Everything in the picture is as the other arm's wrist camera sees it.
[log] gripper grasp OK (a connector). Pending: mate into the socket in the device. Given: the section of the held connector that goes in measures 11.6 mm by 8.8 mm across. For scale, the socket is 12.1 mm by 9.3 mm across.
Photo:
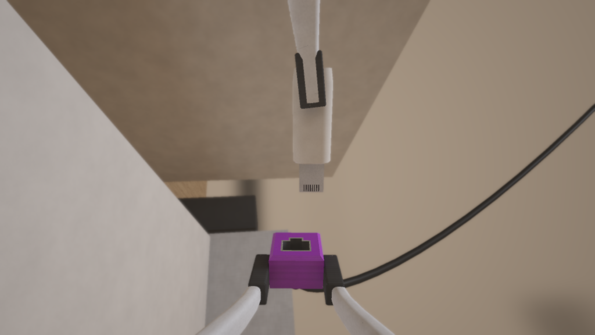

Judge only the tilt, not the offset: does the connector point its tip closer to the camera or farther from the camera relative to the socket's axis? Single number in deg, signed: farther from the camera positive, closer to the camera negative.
0

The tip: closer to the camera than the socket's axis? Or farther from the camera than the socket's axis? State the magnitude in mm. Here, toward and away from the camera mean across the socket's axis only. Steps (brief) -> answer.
Tip at (311, 189), socket at (296, 245)
Gap along the axis ≈ 20.3 mm
Pushed straight in, it lands at (310, 226)
Its miss has a component of 19.6 px farther from the camera
Scale that way ≈ 1.13 px/mm
Offset = 19.6 / 1.13 = 17.3 mm
So: farther, 17.3 mm

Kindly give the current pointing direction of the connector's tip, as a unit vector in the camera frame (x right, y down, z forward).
[0.00, 0.95, 0.31]
